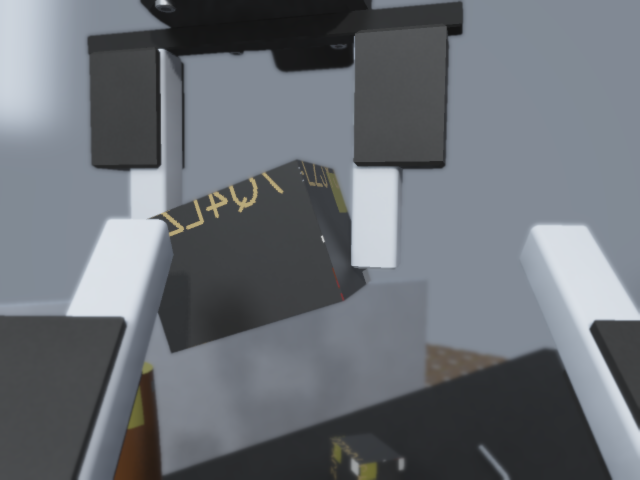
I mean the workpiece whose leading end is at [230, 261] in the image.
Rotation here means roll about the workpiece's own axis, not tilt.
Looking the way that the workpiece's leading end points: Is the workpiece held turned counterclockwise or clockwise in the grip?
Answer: clockwise

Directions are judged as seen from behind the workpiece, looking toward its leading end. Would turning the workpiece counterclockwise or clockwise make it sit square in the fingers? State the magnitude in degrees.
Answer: counterclockwise, 20°
